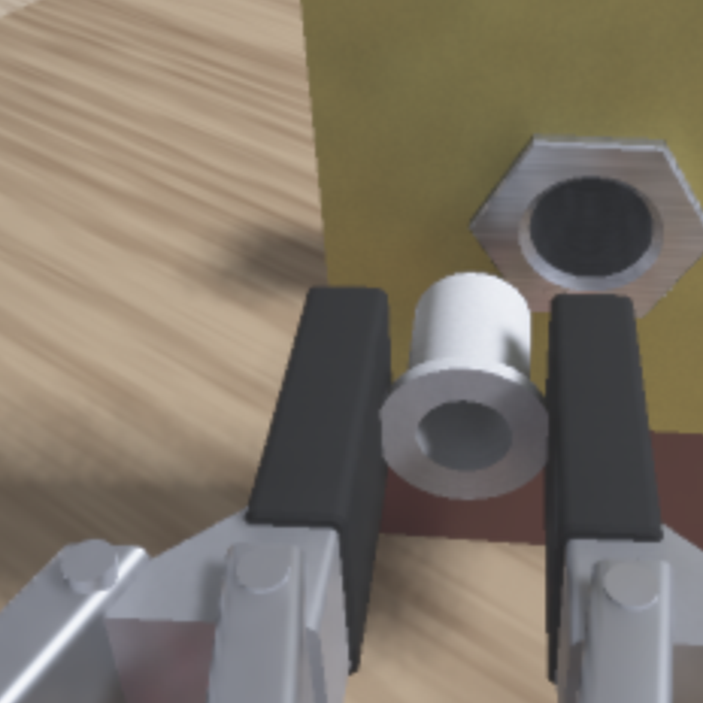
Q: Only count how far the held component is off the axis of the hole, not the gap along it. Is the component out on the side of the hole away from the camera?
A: Yes
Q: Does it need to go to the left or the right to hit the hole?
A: right
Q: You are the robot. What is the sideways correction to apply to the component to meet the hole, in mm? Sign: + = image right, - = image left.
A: +14.9 mm
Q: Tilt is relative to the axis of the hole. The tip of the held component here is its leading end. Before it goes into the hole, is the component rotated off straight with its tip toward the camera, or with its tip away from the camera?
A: It's rotated with its tip away from the camera.
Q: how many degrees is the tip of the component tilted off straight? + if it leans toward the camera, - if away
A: -4°
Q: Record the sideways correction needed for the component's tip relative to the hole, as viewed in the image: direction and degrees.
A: Right, 2°
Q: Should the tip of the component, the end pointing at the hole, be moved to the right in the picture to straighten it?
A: Yes
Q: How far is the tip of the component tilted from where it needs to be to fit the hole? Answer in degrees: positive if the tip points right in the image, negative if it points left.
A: -2°
